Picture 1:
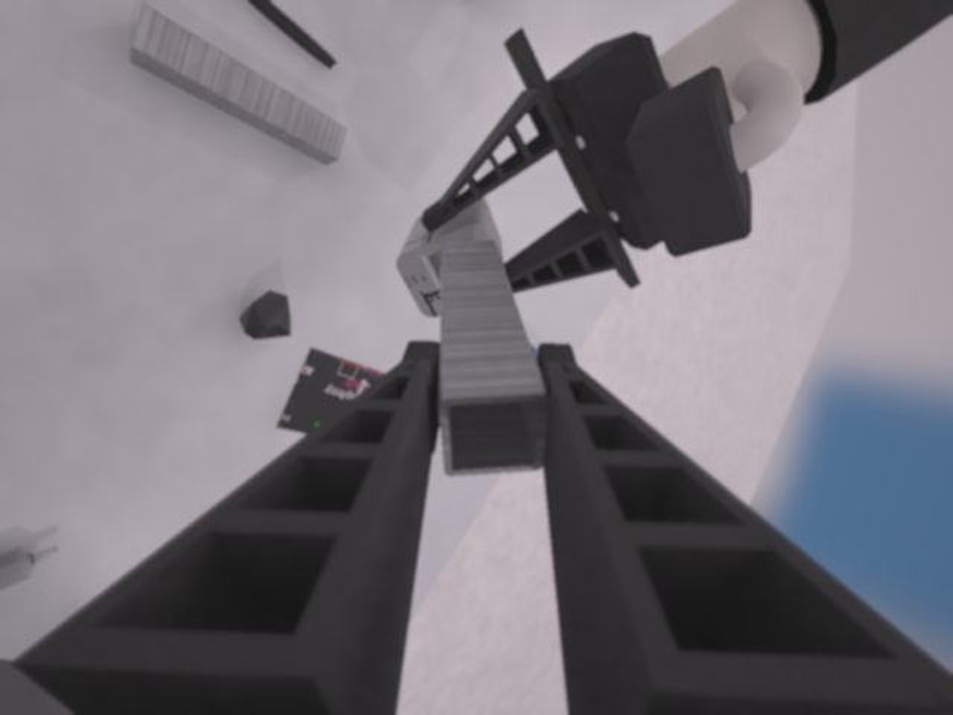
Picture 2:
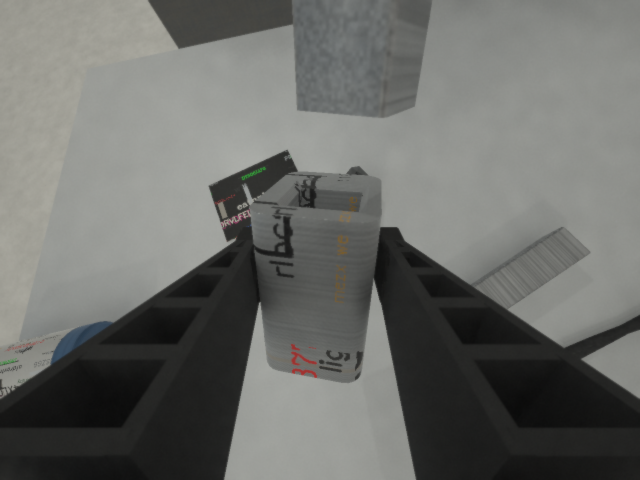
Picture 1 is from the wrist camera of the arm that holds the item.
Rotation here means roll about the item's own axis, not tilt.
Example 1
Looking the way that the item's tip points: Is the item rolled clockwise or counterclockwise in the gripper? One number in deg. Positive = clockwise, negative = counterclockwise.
-1

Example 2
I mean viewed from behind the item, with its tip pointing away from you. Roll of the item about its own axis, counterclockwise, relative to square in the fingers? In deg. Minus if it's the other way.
+1
